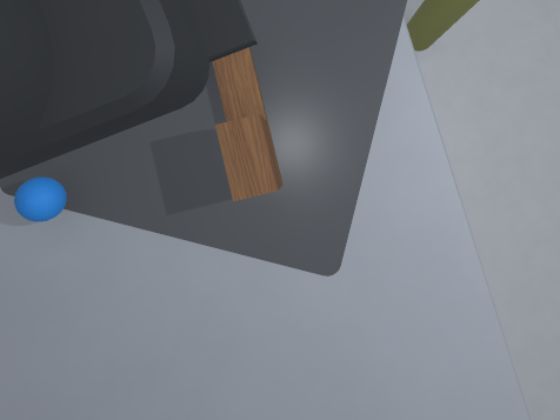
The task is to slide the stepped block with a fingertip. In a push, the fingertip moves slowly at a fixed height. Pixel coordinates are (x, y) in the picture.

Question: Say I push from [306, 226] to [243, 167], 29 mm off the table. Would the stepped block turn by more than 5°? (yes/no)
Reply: yes
